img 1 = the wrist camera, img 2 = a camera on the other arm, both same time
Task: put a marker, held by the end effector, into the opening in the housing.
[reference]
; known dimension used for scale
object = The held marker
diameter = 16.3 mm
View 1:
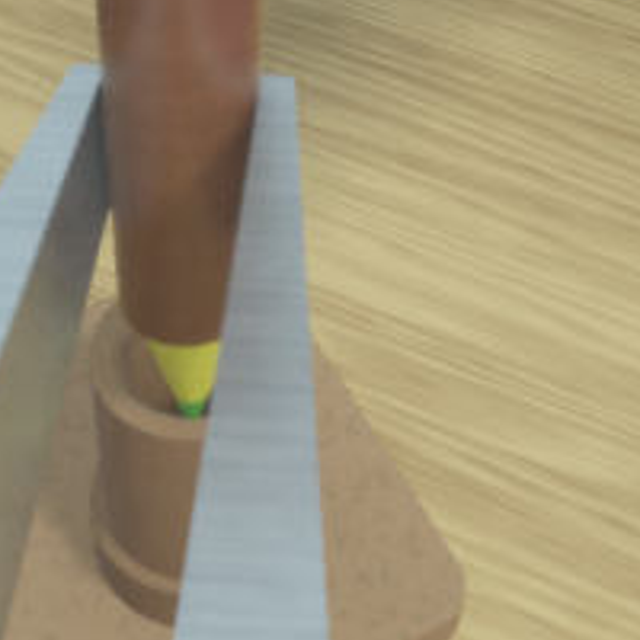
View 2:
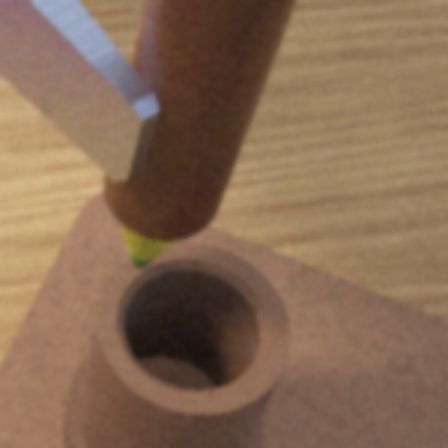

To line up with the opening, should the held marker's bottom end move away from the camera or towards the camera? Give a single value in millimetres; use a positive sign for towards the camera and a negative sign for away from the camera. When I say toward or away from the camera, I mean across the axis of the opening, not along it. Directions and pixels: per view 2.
6.5
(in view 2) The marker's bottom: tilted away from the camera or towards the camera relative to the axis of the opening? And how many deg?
away, 1°
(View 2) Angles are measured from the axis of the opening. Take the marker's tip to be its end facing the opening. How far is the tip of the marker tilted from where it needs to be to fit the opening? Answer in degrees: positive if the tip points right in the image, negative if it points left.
-2°
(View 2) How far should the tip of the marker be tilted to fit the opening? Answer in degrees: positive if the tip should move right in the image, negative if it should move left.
+2°
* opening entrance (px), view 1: [195, 348]
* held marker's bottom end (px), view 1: [192, 415]
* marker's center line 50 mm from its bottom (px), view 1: [183, 103]
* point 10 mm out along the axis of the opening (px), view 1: [194, 298]
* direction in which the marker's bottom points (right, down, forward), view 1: [-0.03, 0.82, 0.57]
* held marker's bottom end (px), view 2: [139, 264]
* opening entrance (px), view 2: [192, 324]
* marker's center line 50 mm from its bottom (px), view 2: [197, 74]
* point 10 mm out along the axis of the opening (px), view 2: [203, 293]
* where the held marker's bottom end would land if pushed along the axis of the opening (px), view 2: [137, 269]
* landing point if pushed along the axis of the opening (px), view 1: [192, 424]
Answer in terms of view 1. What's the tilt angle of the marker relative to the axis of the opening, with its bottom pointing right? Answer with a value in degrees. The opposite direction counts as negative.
0
